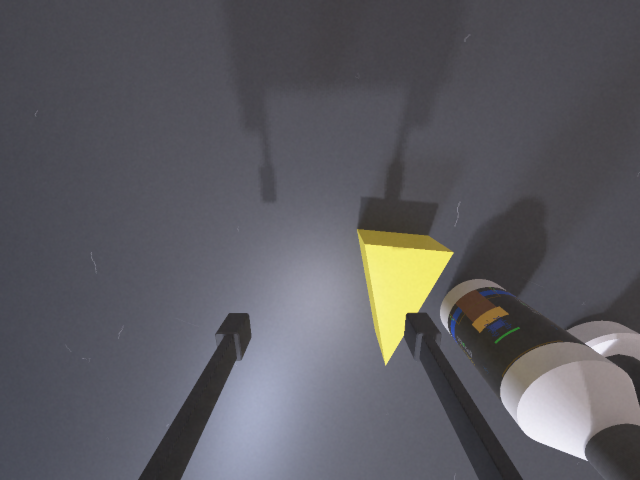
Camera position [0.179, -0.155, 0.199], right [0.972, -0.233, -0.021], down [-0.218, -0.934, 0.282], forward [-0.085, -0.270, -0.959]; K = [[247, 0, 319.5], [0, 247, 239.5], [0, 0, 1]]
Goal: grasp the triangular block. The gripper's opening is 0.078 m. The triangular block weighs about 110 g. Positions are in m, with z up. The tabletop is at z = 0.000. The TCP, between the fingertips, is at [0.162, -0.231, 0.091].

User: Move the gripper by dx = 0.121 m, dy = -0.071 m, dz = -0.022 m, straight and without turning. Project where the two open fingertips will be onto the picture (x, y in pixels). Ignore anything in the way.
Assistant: [475, 362] and [601, 362]

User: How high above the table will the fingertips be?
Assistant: 0.068 m

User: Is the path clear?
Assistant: No
